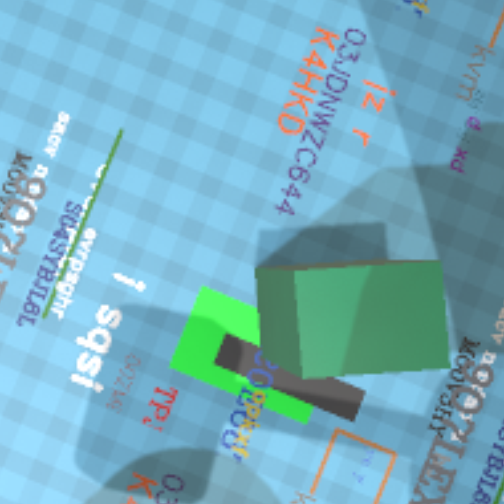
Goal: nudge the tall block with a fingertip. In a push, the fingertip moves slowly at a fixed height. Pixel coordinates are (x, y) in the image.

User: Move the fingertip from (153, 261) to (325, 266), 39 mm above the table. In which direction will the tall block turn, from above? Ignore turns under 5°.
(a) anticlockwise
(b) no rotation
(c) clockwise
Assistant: c
